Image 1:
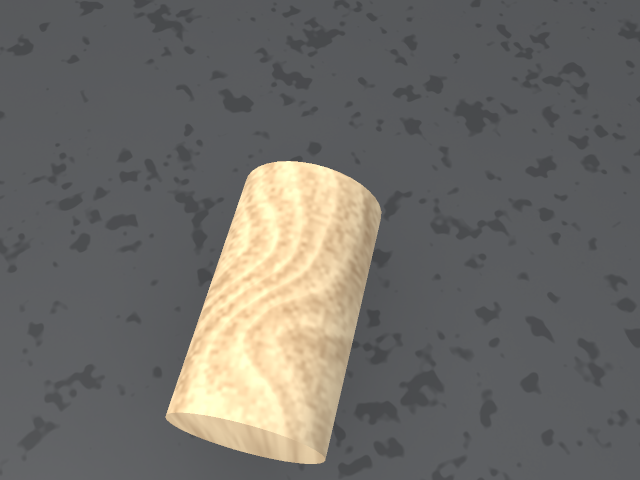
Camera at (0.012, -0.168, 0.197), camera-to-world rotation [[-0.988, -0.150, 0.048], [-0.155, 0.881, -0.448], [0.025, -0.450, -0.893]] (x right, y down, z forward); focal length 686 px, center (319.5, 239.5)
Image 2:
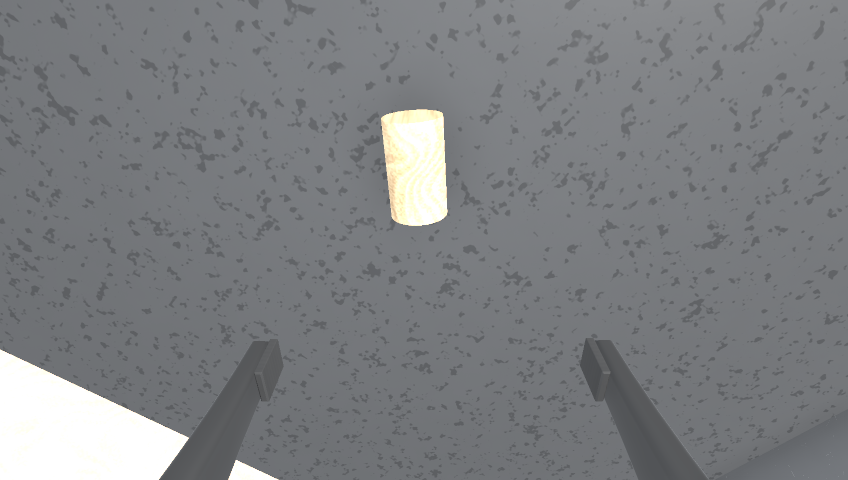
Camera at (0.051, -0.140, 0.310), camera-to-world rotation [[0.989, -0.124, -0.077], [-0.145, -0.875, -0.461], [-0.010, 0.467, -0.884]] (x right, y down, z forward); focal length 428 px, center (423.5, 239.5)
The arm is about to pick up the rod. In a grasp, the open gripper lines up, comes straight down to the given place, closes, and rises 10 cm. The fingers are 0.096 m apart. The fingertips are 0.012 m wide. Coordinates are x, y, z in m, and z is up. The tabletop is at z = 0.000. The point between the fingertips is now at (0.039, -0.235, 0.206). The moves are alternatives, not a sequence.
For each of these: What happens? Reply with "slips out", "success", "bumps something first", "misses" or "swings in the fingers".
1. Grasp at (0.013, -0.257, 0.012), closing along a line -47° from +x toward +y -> slips out
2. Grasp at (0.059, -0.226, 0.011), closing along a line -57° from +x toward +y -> slips out
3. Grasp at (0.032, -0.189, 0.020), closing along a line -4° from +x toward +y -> misses
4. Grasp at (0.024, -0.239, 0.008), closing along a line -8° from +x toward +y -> success
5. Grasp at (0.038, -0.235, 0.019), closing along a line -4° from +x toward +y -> success
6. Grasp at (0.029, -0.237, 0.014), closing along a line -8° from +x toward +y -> success
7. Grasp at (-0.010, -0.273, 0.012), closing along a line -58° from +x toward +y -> misses
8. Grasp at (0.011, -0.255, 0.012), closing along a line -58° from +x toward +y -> slips out
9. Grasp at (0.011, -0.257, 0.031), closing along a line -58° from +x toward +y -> slips out
